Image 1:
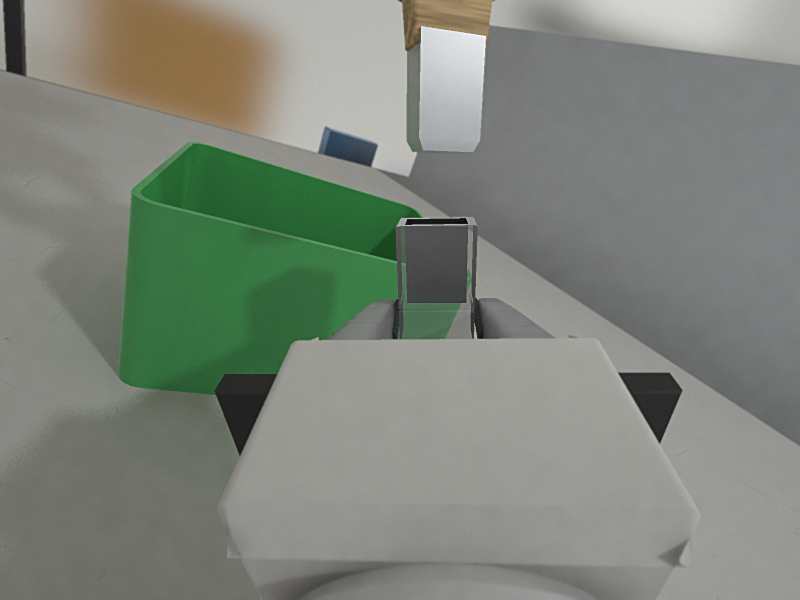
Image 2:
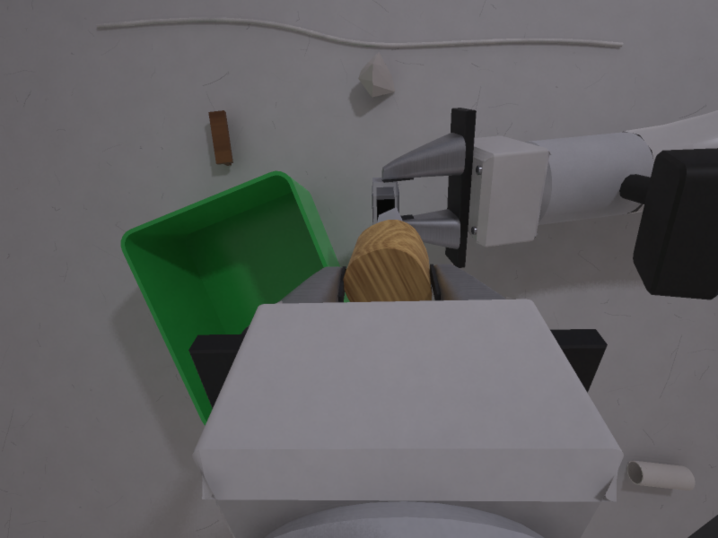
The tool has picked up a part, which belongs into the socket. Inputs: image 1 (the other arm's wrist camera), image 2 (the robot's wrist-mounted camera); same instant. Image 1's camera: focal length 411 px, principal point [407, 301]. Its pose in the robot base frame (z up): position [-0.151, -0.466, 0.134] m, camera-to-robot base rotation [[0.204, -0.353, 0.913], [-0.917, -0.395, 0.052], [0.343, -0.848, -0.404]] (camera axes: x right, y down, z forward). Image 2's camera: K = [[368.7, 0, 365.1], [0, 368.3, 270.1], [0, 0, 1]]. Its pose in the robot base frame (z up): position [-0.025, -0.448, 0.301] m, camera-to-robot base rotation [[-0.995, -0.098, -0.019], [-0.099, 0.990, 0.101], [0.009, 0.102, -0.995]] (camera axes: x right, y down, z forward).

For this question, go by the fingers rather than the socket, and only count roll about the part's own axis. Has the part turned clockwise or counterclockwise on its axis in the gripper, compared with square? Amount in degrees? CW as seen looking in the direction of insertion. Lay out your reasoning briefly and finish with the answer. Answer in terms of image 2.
Across its leading end, its midline runs from [388, 228] to [402, 221]
Square in the fingers, that would run from [387, 225] to [403, 225]
So it's rolled about 25° counterclockwise
Final answer: 25° counterclockwise

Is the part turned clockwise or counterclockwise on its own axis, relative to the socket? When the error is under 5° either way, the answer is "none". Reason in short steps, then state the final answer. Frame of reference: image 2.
Across its leading end, its midline runs from [388, 228] to [402, 221]
Matched to the socket, that would run from [387, 225] to [403, 225]
So it's rolled about 25° counterclockwise
Final answer: Counterclockwise

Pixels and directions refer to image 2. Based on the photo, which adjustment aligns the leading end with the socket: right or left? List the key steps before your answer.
Leading end at [395, 225], socket at [385, 215]
Gap along the axis ≈ 18.4 mm
Pushed straight in, it lands at [393, 212]
Its miss has a component of 8.2 px right
Scale that way ≈ 1.95 px/mm
Offset = 8.2 / 1.95 = 4.2 mm
Final answer: Left

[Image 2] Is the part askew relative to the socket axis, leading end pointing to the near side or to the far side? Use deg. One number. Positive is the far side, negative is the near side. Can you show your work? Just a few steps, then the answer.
Leading end at [395, 225]
50 mm back along its center line: [389, 272]
If it were straight, that would be at [401, 276]
The difference has a component of 4.9 px to the near side
At about 2.52 px/mm, that's 4.9 / 2.52 = 1.9 mm
Its back end leans asin(1.9 / 50) = 2° that way, so its leading end points to the far side
Final answer: 2

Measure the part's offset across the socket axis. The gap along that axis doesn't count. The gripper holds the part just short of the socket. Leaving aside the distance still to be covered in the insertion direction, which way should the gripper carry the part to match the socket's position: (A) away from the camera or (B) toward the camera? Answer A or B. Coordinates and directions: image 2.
A

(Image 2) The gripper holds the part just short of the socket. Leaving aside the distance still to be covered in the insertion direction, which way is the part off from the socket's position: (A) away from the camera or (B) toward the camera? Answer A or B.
B

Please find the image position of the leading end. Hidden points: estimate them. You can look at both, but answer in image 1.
[442, 152]

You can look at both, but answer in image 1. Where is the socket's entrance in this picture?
[436, 221]

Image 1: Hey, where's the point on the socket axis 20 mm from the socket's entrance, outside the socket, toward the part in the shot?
[436, 145]

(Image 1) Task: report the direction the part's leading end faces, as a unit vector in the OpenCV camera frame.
[-0.01, 0.96, 0.28]

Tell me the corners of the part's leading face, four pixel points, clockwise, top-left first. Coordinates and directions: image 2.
[382, 215], [396, 208], [408, 234], [394, 240]

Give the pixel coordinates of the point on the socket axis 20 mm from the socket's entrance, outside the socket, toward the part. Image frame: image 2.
[386, 229]

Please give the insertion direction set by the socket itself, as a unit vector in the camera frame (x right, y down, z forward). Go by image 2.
[0.03, -0.47, 0.88]

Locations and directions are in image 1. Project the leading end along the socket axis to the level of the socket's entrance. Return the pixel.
[442, 223]

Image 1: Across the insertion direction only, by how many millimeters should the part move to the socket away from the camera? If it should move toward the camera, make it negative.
+4.1 mm

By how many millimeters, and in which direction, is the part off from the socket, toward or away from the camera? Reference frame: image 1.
4.1 mm toward the camera
